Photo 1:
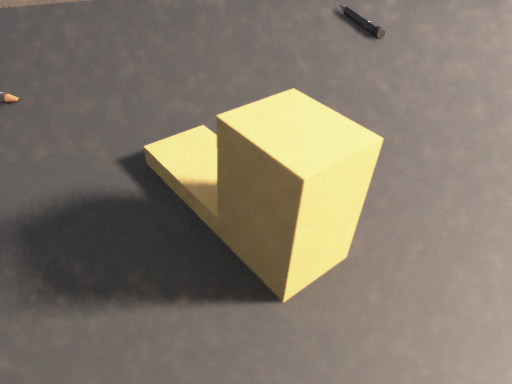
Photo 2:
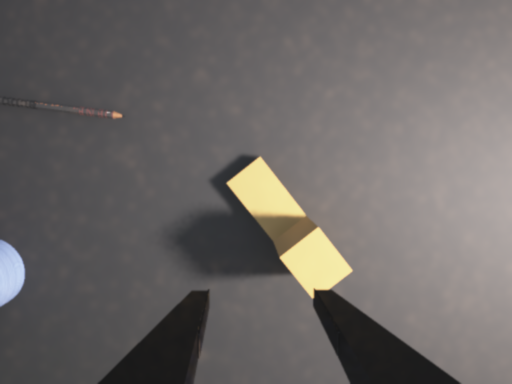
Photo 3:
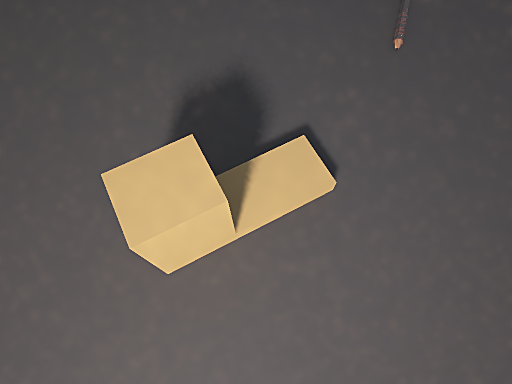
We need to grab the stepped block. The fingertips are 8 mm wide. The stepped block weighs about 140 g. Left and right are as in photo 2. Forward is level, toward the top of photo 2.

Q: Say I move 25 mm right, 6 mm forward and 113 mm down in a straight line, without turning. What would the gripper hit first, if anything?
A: Nothing
